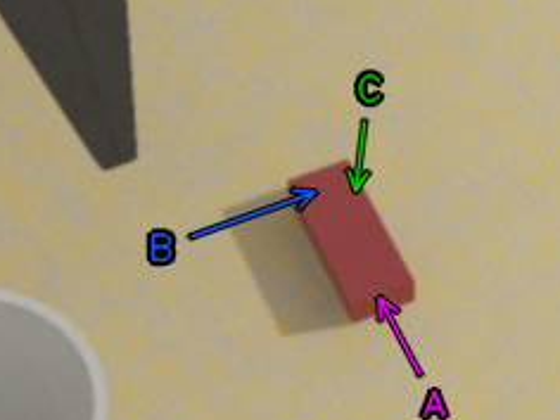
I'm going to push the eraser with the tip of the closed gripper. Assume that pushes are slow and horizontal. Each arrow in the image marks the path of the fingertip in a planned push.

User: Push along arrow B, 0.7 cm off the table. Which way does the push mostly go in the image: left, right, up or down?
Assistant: right

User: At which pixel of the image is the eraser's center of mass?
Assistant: [350, 239]

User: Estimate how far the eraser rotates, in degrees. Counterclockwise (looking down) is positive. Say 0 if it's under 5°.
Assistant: -21
